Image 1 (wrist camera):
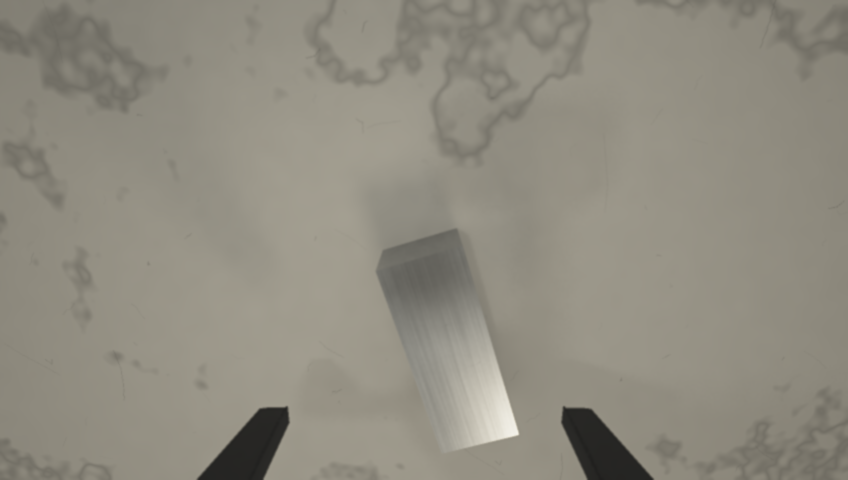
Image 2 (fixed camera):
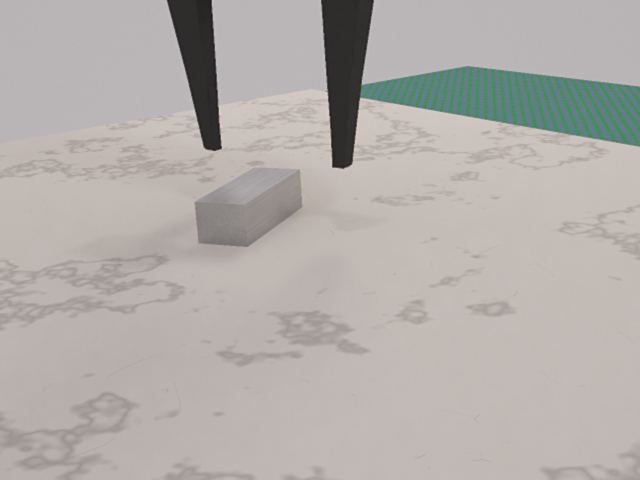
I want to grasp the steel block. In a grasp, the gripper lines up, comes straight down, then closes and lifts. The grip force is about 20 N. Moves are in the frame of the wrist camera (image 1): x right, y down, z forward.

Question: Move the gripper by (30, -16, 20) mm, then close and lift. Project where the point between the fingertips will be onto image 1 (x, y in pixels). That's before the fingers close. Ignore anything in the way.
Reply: (513, 339)

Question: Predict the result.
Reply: It's held firmly, and lifts cleanly.
